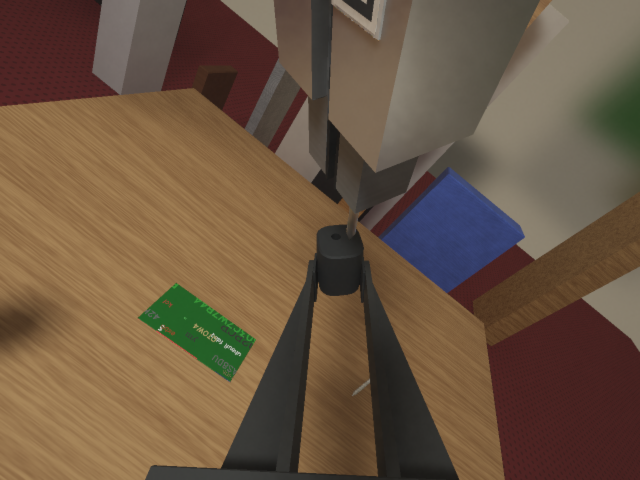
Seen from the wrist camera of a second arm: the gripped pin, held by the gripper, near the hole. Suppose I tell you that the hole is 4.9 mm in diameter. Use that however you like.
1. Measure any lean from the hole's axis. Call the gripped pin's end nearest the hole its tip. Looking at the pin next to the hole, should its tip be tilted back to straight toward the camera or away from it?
Its tip should be tilted back toward the camera.
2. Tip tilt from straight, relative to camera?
13.5° away from the camera.
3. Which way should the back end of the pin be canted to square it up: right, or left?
It should be canted left.
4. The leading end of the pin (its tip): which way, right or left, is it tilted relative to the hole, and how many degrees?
Left, 2.2°
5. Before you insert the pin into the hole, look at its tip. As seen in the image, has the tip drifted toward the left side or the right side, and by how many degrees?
The left side, 2.2 degrees
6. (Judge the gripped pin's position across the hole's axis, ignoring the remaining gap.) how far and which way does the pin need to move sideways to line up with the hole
7.0 mm left
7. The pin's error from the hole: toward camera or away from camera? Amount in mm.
Toward camera, 2.3 mm.
